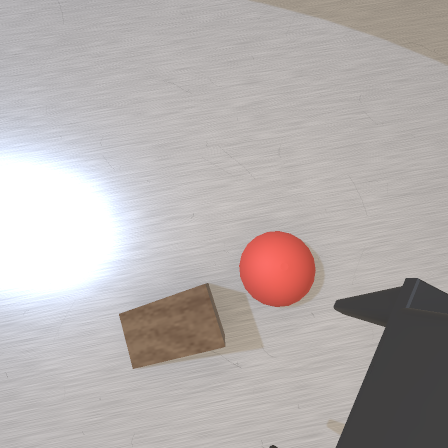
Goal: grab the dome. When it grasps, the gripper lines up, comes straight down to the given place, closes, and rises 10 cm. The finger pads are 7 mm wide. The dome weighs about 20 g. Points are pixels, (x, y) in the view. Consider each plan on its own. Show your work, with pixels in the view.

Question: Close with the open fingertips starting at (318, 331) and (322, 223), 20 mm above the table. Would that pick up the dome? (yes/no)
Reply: Way in: clear.
Between the pads: nothing. They close 4 mm to the side of it.
Answer: no

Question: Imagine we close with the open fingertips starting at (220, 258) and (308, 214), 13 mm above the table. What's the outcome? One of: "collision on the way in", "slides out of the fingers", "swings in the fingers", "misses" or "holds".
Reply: Way in: clear.
The fingers overlap it by 4 mm from their tips.
They meet a corner or a slope.
That's too steep for friction to hold.
Answer: slides out of the fingers
